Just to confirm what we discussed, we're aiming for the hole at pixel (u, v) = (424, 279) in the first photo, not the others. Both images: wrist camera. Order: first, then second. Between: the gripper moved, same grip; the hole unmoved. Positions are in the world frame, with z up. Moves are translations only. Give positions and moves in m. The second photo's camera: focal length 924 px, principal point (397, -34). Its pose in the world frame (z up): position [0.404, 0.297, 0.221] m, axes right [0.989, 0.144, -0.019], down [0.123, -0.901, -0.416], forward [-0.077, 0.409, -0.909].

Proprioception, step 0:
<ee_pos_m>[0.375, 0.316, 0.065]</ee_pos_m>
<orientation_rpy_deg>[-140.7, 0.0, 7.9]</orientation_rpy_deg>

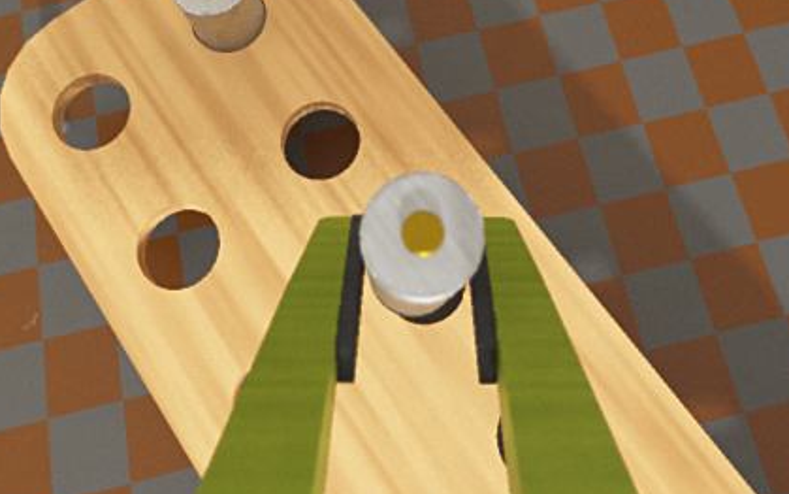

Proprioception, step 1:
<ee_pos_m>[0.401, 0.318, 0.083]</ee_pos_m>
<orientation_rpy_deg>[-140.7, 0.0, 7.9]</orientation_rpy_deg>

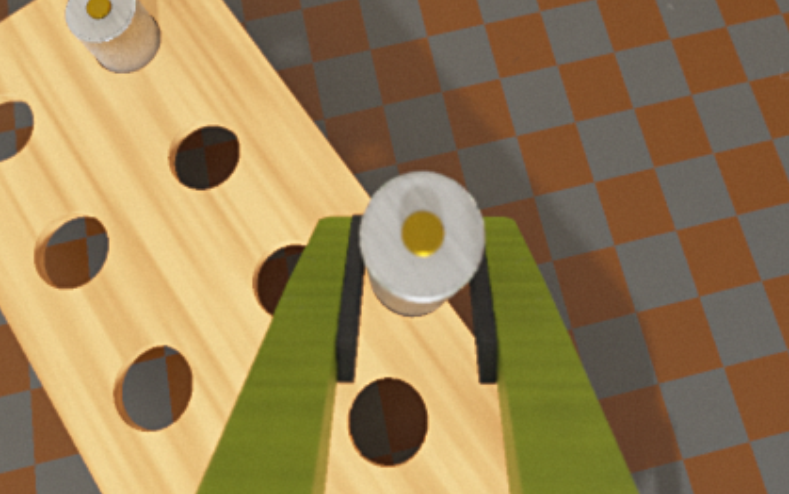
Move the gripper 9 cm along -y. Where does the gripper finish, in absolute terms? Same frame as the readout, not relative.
[0.401, 0.228, 0.083]
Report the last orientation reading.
[-140.7, 0.0, 7.9]
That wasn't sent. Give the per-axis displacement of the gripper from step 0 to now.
[0.026, 0.002, 0.018]
